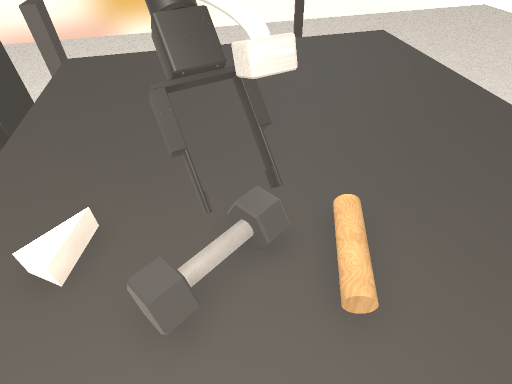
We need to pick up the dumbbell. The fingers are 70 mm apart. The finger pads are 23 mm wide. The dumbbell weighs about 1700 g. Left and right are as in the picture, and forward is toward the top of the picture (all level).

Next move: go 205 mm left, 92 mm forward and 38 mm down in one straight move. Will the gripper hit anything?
No.
